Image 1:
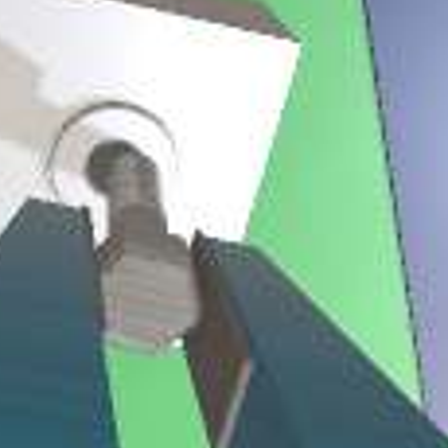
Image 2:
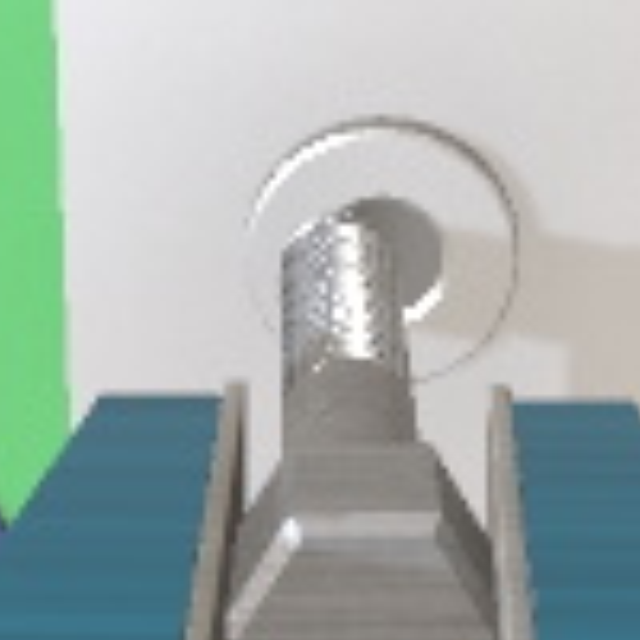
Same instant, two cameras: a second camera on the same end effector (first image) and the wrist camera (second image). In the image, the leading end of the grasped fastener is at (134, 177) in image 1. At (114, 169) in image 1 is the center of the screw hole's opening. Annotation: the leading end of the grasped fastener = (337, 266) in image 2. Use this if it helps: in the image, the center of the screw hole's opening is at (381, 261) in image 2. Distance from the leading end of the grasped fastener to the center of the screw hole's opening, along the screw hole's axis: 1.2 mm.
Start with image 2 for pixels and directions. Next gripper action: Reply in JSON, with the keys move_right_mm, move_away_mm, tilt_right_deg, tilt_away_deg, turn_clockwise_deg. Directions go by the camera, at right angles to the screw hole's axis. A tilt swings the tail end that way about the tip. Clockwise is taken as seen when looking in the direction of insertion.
{"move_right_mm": 3.0, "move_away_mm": 0.1, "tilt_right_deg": -3, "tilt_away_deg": 0, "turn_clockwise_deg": 0}
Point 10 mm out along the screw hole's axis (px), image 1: (118, 193)
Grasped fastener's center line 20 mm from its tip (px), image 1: (137, 229)
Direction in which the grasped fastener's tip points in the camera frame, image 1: [-0.01, -0.37, 0.93]
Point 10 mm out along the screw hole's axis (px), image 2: (381, 328)
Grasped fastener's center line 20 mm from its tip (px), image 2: (348, 414)
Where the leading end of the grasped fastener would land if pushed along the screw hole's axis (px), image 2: (338, 258)
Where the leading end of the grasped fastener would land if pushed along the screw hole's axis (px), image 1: (133, 174)

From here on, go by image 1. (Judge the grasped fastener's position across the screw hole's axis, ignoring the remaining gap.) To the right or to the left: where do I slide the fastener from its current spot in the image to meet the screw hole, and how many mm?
To the left, 2.6 mm

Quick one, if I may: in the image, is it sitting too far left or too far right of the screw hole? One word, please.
right
